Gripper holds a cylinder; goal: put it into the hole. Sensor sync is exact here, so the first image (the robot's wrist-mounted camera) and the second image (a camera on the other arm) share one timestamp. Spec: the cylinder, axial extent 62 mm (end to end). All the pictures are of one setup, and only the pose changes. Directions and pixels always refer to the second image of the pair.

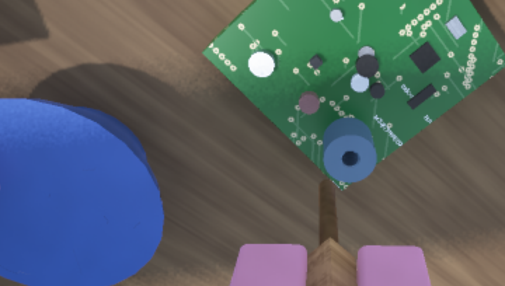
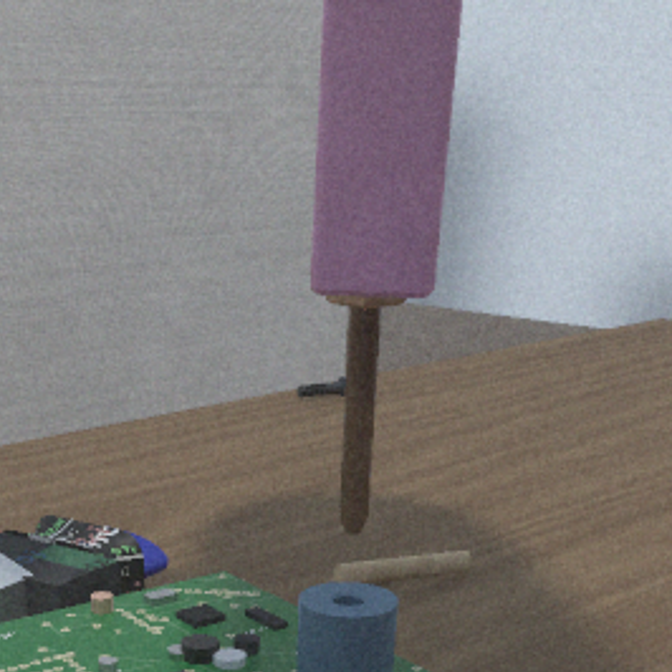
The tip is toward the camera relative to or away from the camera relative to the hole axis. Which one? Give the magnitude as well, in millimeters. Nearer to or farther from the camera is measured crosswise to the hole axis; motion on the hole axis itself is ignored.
7.8 mm toward
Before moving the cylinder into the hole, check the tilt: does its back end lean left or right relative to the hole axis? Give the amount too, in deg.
0 degrees
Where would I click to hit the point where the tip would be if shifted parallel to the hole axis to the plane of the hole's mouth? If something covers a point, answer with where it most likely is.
x=348, y=615

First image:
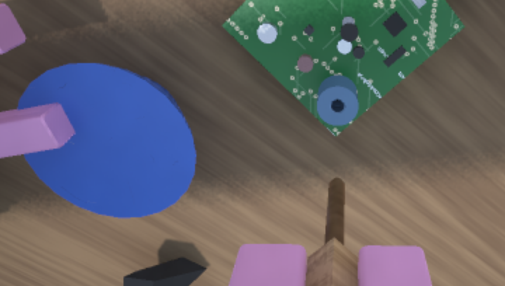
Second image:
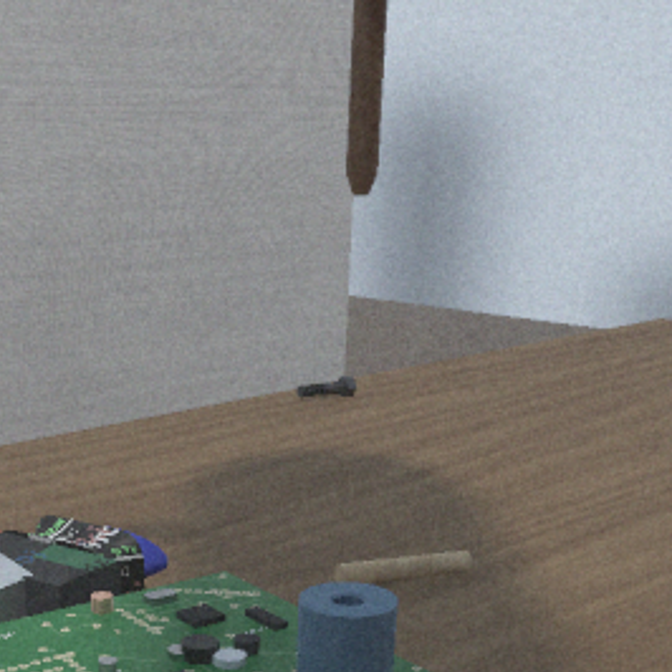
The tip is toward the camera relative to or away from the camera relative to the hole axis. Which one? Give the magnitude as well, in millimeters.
0.1 mm away
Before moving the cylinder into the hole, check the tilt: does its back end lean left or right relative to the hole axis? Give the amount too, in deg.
0 degrees
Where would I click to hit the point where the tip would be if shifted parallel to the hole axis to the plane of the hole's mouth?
x=339, y=598
